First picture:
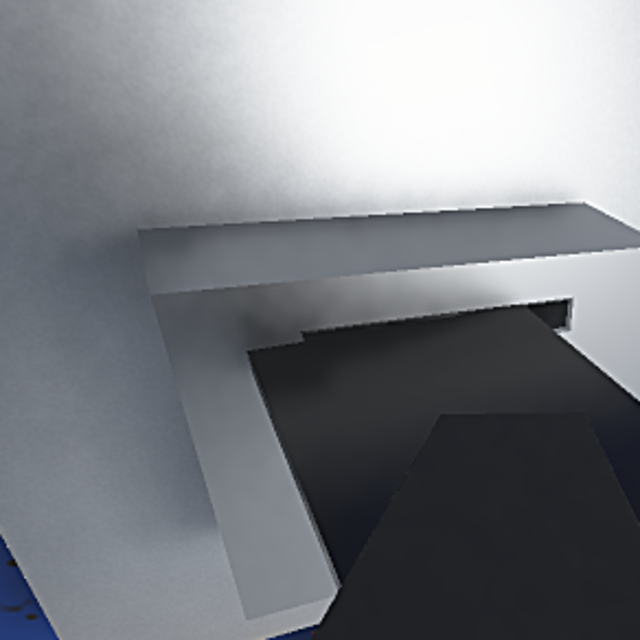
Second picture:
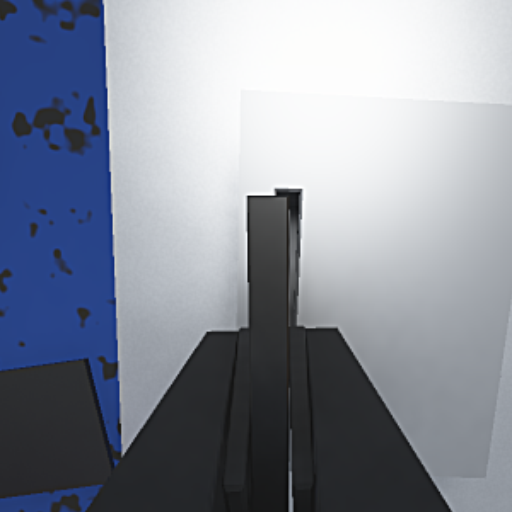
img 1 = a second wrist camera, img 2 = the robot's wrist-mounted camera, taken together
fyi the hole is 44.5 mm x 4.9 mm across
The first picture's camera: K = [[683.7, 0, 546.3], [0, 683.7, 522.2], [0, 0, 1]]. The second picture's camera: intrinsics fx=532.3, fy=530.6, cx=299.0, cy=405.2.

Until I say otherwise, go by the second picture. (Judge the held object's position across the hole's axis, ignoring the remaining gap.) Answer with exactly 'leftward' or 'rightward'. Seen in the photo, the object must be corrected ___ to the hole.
rightward

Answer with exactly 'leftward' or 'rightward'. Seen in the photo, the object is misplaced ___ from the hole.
leftward

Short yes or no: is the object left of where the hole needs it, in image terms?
Yes

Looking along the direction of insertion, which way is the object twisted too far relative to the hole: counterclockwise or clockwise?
counterclockwise

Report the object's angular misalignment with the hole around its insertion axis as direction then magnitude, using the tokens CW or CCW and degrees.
CCW 2

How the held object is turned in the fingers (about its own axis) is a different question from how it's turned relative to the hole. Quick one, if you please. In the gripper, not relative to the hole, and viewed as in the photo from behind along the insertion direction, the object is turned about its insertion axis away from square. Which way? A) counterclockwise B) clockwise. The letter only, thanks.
B

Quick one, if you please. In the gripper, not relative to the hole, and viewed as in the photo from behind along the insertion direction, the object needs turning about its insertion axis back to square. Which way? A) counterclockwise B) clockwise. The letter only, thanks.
A

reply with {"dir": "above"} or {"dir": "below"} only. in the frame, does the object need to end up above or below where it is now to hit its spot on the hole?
{"dir": "above"}

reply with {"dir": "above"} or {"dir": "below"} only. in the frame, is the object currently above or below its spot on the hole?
{"dir": "below"}

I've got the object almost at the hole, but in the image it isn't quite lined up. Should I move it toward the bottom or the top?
top
